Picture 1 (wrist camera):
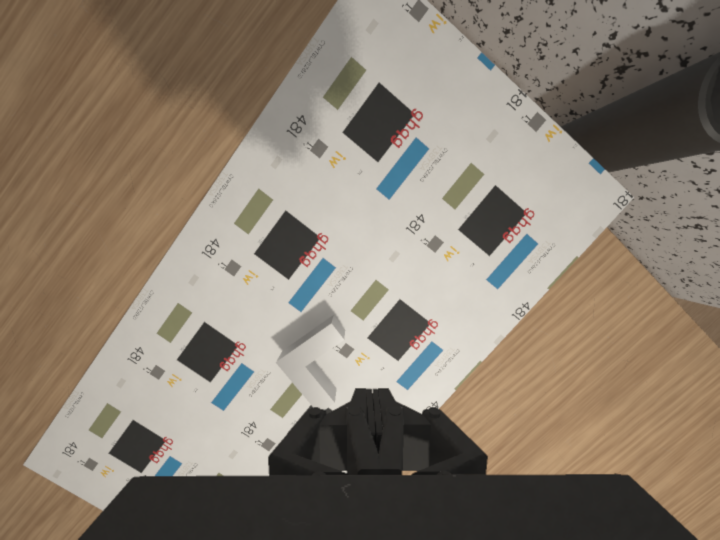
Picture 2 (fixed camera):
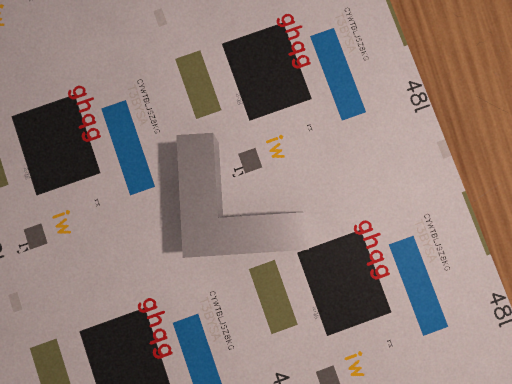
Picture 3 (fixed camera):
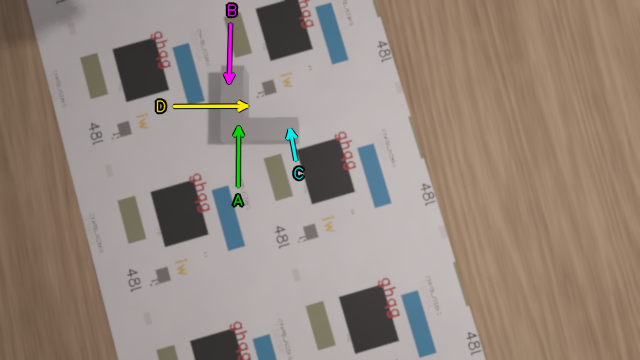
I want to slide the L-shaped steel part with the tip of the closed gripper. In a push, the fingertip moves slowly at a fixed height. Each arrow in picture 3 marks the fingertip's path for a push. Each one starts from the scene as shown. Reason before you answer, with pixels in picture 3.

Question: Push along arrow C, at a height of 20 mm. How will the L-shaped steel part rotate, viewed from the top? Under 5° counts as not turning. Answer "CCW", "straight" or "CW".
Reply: Center of mass: (250, 116)
Path: (295, 159) to (290, 129)
Looking along the push, its line passes 36 mm right of the center of mass.
Pushing on the right turns it counterclockwise.
Answer: CCW

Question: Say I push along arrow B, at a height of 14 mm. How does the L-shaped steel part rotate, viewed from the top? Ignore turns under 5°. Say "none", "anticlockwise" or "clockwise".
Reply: Center of mass: (250, 116)
Path: (230, 24) to (229, 82)
Looking along the push, its line passes 22 mm right of the center of mass.
Pushing on the right turns it counterclockwise.
Answer: anticlockwise
